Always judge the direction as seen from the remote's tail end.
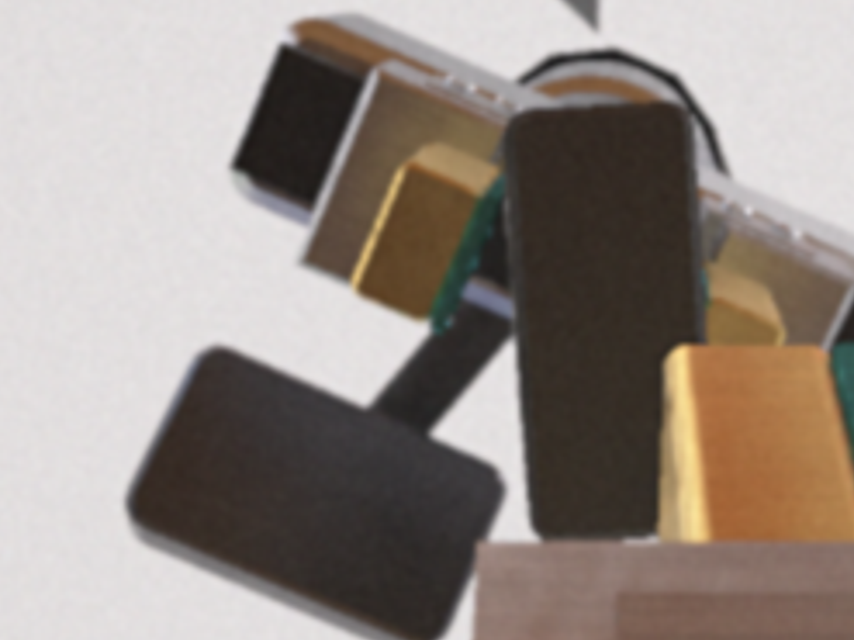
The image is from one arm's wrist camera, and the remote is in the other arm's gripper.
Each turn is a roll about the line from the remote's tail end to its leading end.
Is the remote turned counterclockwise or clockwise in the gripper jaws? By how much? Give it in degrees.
Clockwise, 27 deg
